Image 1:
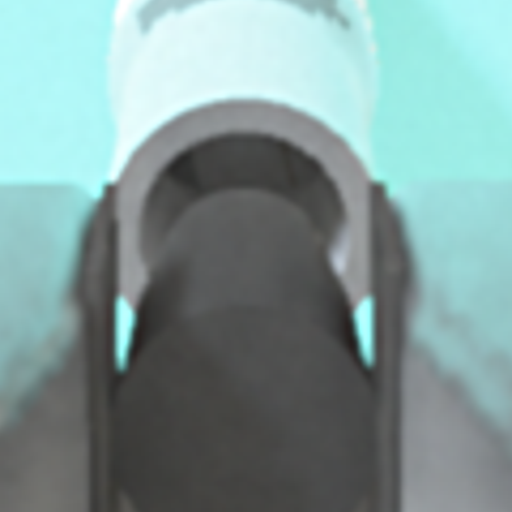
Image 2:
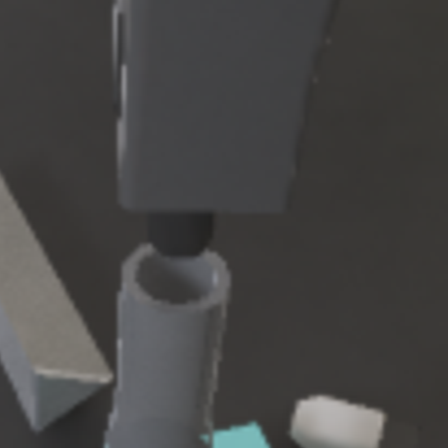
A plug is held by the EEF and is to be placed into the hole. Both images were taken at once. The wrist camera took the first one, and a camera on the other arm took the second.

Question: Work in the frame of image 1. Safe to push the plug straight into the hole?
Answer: Yes. It's lined up and straight, so slide it straight in.
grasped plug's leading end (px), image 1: (243, 270)
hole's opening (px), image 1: (243, 234)
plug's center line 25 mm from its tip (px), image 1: (244, 410)
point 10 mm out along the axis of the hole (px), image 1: (243, 281)
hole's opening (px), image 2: (176, 275)
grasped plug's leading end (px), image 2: (179, 237)
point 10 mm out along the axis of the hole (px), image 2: (180, 226)
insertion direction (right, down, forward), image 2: [-0.02, 0.65, 0.76]
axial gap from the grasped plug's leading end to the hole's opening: 8 mm
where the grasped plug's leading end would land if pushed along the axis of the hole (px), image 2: (175, 275)
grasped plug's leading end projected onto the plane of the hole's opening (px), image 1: (243, 234)
